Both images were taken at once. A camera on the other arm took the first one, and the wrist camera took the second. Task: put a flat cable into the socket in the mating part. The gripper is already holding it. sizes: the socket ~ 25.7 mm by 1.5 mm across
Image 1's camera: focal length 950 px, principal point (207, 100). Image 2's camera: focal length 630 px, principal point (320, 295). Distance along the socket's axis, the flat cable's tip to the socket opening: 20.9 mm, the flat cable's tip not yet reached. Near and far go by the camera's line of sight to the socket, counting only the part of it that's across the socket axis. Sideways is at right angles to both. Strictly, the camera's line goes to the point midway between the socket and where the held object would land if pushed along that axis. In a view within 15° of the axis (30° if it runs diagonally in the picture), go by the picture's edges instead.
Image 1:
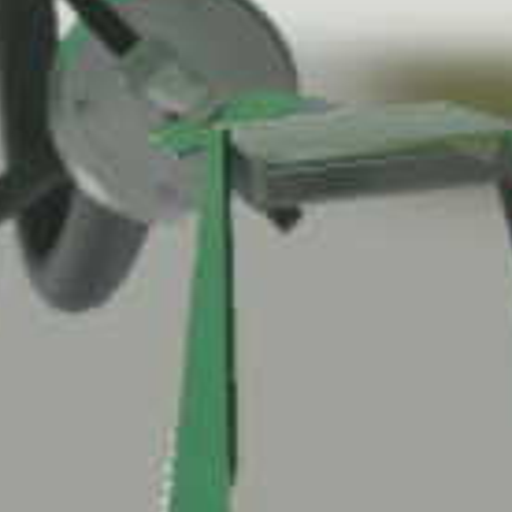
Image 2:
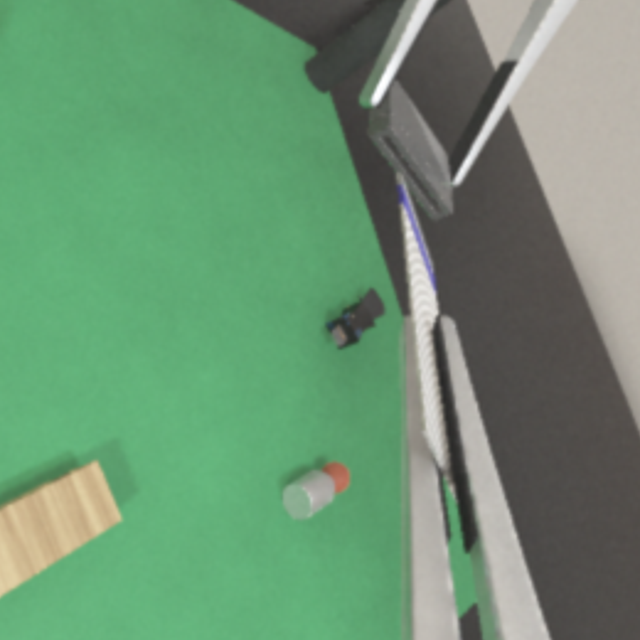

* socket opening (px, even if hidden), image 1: (330, 134)
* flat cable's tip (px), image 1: (265, 133)
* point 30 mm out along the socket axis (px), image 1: (277, 105)
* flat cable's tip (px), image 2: (415, 220)
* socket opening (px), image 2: (412, 176)
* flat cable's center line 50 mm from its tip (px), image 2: (440, 429)
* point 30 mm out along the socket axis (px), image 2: (415, 268)
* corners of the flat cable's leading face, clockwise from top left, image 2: (396, 173), (401, 172), (431, 262), (427, 263)
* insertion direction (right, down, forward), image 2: [0.08, -0.75, 0.66]
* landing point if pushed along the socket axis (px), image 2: (413, 159)
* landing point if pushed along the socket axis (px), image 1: (300, 157)
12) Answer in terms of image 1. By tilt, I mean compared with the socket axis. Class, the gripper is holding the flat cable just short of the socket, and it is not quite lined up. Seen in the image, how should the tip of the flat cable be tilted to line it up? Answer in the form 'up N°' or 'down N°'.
down 4°
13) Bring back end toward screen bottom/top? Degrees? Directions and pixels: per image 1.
Toward screen top, 4°
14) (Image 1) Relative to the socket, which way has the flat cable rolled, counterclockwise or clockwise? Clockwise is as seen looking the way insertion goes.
clockwise
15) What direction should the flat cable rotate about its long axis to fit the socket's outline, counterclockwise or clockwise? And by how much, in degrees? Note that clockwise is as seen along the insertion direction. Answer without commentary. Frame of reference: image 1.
counterclockwise, 15°
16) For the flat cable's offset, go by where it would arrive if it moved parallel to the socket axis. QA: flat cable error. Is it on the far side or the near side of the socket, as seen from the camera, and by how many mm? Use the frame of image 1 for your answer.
Near side, 1.8 mm
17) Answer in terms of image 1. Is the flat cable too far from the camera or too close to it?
Too close to the camera, by 1.8 mm.
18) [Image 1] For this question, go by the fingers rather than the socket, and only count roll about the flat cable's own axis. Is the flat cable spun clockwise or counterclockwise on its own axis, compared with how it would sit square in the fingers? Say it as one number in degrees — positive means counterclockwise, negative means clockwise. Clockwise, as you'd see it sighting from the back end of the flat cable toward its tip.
23
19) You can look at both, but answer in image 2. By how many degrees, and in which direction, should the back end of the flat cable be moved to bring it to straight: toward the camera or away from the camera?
3°, away from the camera
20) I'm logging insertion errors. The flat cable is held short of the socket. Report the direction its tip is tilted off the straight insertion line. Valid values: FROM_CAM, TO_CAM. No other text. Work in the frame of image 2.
FROM_CAM
